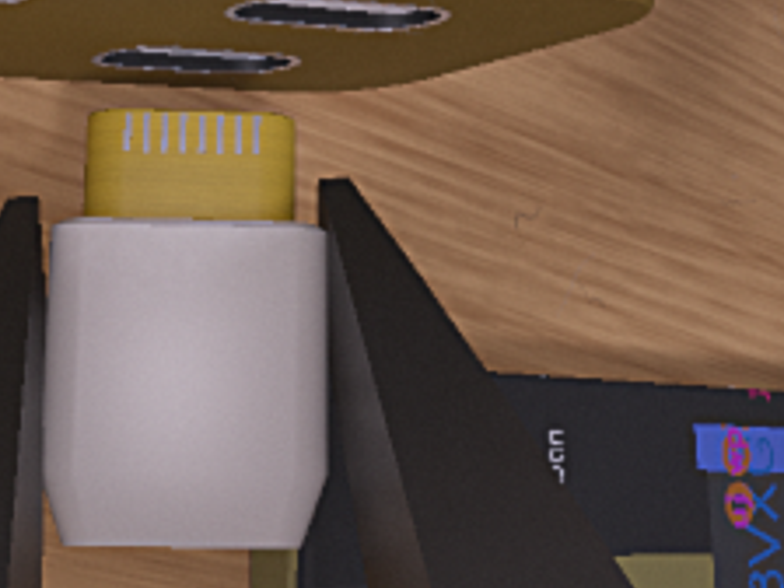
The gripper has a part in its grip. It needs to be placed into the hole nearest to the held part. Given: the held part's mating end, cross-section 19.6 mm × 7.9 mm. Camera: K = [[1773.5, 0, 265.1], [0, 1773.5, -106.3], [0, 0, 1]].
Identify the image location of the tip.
(192, 118)
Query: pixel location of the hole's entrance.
(198, 60)
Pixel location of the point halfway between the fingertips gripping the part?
(181, 247)
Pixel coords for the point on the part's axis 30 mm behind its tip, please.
(183, 454)
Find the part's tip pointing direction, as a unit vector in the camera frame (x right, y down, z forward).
[0.01, -0.95, 0.32]
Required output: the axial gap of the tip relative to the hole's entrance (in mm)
5.3 mm
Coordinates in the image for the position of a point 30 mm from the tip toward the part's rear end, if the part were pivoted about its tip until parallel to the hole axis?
(209, 453)
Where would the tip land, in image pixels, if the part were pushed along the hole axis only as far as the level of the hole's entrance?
(189, 62)
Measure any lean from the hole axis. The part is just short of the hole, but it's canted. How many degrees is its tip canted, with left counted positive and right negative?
-4.4°
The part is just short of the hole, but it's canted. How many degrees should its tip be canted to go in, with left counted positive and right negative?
+4.4°
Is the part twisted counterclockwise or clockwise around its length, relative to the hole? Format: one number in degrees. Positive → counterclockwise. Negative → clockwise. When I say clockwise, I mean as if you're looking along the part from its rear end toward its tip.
31.8
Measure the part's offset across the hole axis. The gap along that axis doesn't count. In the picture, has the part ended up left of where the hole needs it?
Yes
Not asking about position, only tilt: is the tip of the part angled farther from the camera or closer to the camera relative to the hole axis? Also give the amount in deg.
farther, 3.2°
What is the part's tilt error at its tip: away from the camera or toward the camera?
The tip is off by 3.2° away from the camera.
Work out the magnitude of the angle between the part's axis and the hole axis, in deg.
5.4°
